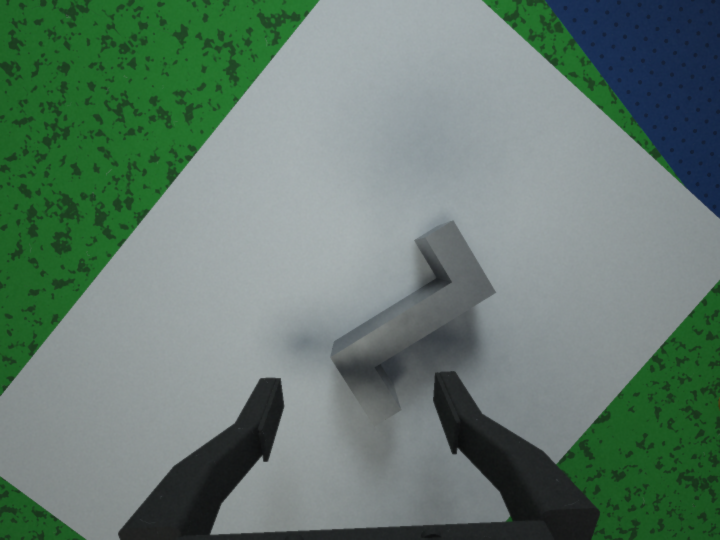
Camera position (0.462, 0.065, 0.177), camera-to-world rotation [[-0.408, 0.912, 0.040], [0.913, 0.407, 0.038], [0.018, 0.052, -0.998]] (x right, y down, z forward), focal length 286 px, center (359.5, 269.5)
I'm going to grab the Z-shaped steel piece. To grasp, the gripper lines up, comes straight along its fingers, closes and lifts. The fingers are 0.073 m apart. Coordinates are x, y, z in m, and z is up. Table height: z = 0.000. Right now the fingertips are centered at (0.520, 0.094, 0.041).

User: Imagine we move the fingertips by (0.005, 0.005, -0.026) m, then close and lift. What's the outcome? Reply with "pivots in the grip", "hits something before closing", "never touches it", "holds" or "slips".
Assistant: holds

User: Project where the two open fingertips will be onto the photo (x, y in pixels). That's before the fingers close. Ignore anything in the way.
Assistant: (298, 382) and (424, 377)

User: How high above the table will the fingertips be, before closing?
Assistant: 0.015 m

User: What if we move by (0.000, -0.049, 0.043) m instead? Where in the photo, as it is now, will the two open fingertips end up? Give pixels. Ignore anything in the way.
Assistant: (112, 395) and (335, 387)

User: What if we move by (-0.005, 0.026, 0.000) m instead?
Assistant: (337, 404) and (486, 399)
